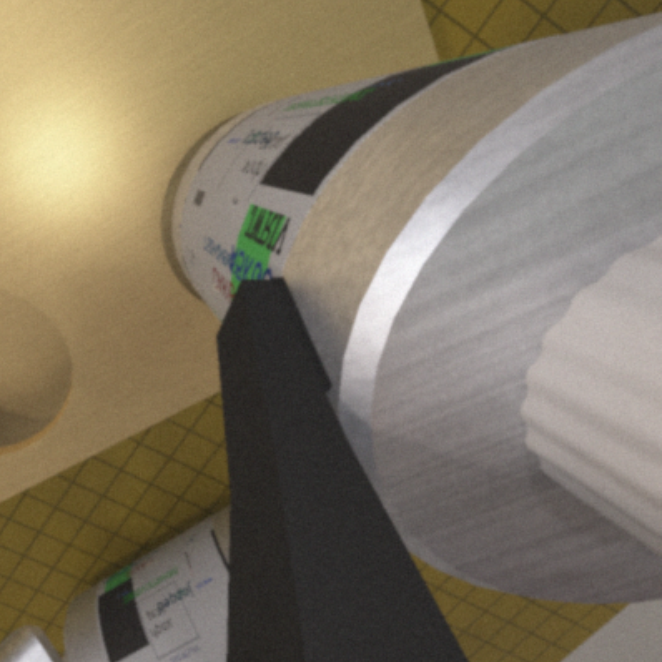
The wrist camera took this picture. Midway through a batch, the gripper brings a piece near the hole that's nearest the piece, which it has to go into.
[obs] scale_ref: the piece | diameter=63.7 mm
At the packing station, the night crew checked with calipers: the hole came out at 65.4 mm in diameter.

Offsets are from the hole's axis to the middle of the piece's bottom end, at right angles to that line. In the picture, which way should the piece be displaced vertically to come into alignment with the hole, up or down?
Down
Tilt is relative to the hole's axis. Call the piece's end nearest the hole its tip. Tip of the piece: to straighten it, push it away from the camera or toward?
Toward
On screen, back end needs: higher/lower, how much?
Higher, 3°
